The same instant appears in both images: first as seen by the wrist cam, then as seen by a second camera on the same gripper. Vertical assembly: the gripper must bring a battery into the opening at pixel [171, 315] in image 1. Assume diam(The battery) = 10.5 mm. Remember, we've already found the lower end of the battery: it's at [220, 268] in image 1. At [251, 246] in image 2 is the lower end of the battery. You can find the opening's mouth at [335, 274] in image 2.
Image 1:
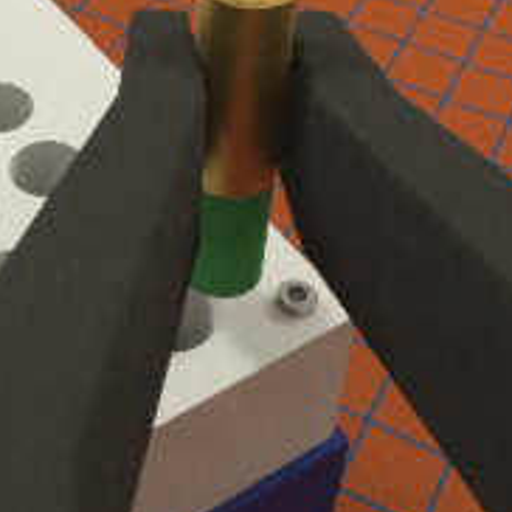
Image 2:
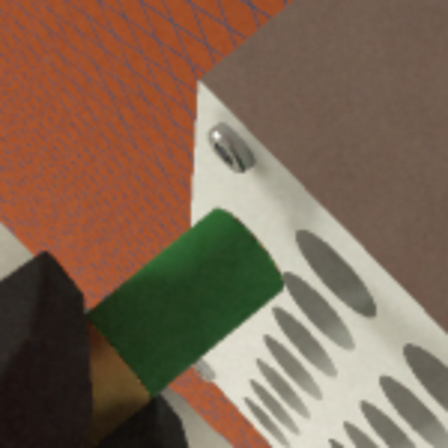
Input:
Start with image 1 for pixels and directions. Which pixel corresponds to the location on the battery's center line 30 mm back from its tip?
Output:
[239, 80]

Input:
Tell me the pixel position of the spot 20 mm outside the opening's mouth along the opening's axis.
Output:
[179, 203]

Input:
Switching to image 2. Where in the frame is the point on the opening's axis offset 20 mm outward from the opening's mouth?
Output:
[178, 408]

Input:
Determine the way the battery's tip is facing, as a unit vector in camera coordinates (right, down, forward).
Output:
[0.77, -0.63, 0.02]

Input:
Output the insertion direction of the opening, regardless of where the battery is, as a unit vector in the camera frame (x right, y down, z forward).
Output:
[0.76, -0.65, 0.06]

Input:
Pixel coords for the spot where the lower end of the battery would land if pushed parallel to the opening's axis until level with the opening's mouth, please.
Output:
[282, 220]

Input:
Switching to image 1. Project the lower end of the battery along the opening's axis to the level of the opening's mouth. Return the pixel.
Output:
[217, 289]

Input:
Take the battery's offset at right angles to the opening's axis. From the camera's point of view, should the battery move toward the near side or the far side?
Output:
Toward the near side.

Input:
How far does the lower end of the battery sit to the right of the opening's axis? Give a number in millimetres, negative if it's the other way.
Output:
5.5

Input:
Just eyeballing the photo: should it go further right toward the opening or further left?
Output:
It should go further left.

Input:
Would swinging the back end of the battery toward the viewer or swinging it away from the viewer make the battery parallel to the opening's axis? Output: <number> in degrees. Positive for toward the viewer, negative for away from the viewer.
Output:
2

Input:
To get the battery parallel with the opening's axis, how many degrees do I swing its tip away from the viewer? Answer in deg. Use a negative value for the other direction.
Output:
2

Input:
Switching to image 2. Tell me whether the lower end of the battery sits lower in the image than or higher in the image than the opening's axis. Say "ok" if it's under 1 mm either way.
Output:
Higher
